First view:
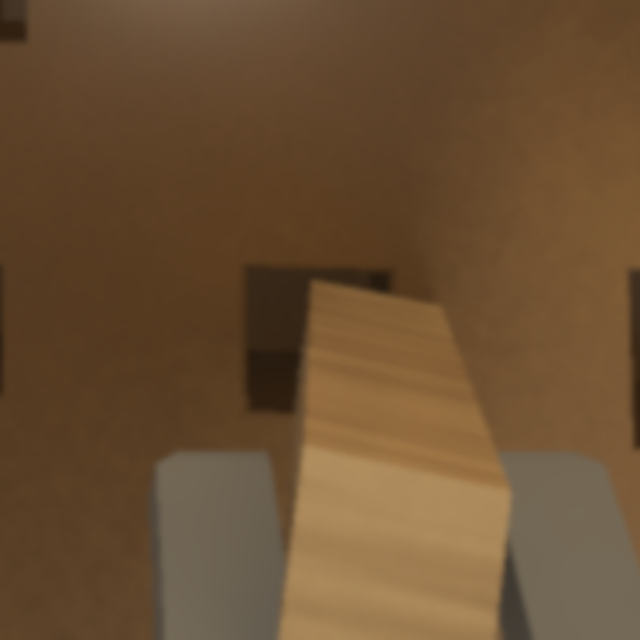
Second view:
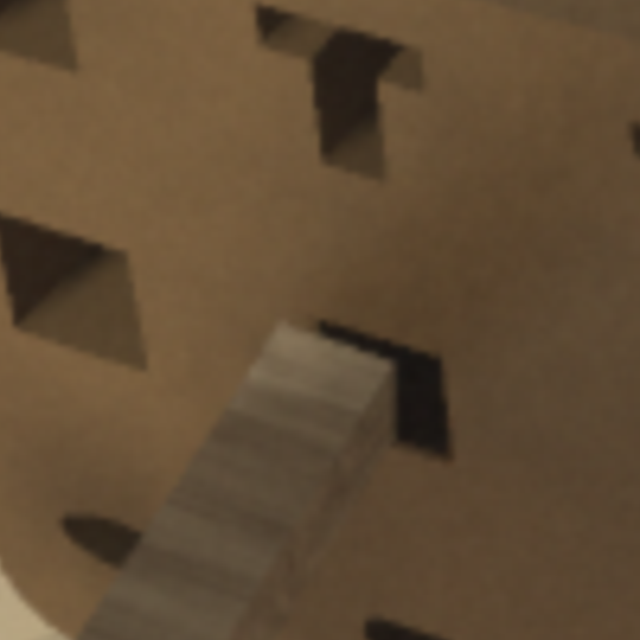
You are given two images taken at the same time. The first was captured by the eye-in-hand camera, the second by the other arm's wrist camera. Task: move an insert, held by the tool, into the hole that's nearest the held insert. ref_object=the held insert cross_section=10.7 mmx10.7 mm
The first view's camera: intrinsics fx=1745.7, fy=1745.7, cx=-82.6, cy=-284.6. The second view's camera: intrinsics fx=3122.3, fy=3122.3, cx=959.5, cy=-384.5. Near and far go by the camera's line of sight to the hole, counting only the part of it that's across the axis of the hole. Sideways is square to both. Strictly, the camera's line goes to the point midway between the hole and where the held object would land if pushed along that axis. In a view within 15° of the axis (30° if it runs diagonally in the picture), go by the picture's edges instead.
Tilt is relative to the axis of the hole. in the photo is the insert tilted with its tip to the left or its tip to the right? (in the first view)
right
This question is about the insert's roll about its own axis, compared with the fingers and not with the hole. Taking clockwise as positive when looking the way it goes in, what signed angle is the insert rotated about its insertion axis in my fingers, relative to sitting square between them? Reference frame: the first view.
9°
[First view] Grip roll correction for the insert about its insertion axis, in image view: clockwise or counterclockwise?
counterclockwise
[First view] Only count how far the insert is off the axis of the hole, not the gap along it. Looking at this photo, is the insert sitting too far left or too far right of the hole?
It's sitting too far right.
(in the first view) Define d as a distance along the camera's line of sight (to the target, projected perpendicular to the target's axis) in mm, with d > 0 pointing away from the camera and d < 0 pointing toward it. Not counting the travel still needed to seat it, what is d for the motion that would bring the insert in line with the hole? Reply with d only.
-2
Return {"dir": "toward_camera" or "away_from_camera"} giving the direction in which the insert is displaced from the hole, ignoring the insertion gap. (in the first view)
{"dir": "away_from_camera"}
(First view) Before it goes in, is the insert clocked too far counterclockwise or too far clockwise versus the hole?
clockwise
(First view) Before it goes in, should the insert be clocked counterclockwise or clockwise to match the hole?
counterclockwise
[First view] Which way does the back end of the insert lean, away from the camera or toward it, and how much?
Toward the camera, 6 degrees.
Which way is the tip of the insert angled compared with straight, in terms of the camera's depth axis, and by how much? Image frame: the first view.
Away from the camera, 6°
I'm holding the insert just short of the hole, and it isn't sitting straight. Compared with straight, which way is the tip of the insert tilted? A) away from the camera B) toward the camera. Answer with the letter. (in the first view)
A
